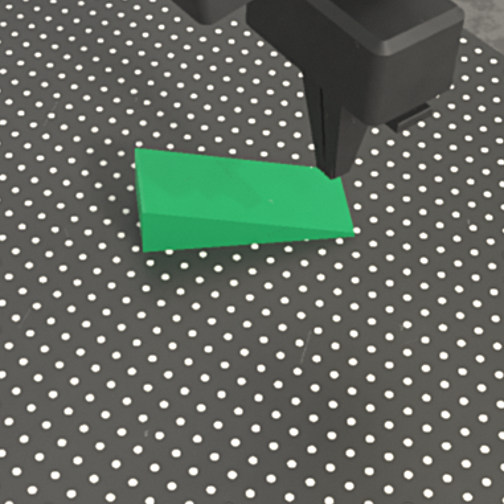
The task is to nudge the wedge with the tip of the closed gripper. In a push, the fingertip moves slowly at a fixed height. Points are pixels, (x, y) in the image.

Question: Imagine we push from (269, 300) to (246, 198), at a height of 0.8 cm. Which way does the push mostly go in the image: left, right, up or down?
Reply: up

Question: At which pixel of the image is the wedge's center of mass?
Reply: (215, 200)

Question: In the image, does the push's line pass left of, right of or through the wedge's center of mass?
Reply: Right of it

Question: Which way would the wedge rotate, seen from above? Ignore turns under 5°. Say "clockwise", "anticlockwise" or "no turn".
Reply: anticlockwise
